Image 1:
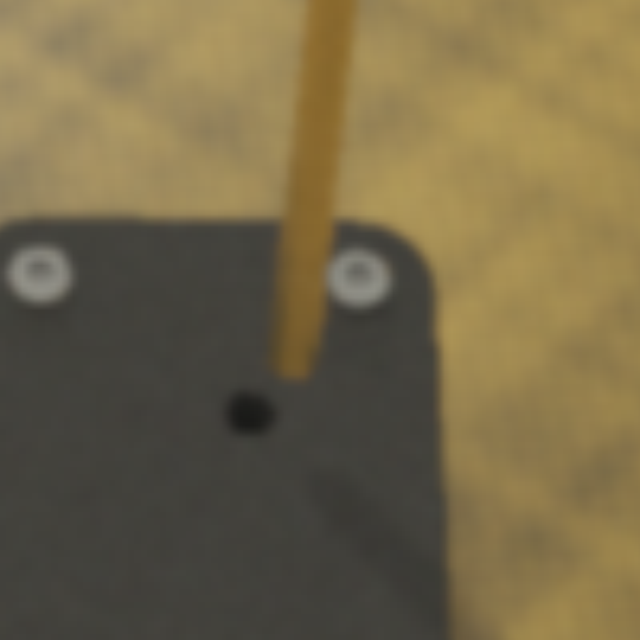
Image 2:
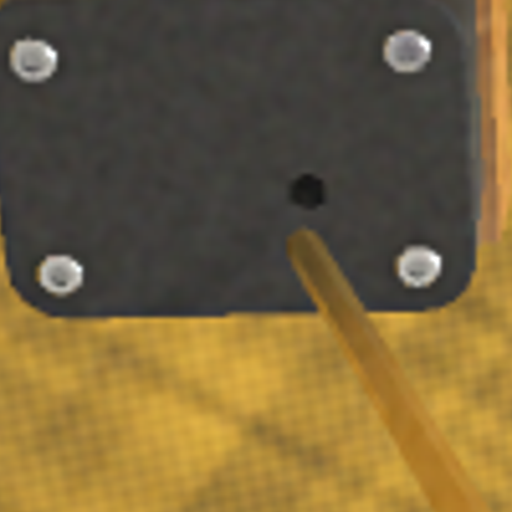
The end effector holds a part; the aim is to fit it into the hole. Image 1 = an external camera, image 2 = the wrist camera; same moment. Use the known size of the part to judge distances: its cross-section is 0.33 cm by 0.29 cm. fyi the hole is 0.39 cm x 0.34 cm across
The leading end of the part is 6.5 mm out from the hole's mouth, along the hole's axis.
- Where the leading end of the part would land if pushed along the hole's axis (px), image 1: (283, 413)
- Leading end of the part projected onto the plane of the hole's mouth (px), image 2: (310, 213)
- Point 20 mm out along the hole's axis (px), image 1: (274, 269)
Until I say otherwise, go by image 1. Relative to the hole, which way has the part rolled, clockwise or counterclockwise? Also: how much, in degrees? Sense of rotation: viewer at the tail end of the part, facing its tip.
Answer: Hard to tell from this view: probably between 18 degrees clockwise and 16 degrees counterclockwise. A closer look or another angle would help.
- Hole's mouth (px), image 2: (307, 192)
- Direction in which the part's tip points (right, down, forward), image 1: [-0.03, 0.75, 0.66]
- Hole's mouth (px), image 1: (250, 414)
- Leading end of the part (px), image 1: (291, 366)
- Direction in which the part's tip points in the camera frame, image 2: [-0.36, -0.33, 0.87]
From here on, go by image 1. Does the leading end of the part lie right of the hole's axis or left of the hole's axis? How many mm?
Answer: Right, 2.2 mm
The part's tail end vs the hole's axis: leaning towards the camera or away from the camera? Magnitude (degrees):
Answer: Away, 21 degrees
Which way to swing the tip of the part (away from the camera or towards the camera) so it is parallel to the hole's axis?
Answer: Away
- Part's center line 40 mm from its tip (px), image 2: (437, 470)
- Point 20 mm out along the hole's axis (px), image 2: (278, 288)
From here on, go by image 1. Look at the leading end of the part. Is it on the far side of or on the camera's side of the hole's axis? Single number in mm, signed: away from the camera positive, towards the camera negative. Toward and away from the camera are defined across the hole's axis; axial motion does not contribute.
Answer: 0.5
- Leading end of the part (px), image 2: (301, 243)
